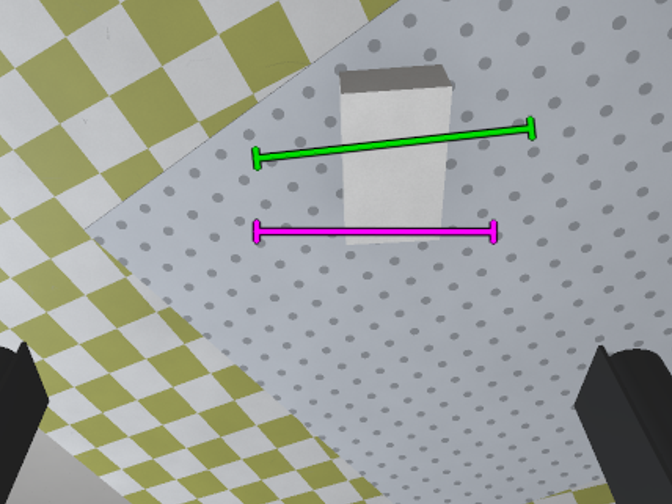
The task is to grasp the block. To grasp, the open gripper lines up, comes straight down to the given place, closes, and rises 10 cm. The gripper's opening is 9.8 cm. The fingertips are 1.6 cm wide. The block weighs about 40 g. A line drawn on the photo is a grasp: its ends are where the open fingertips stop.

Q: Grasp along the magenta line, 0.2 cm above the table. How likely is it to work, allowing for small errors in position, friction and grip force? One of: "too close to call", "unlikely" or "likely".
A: unlikely
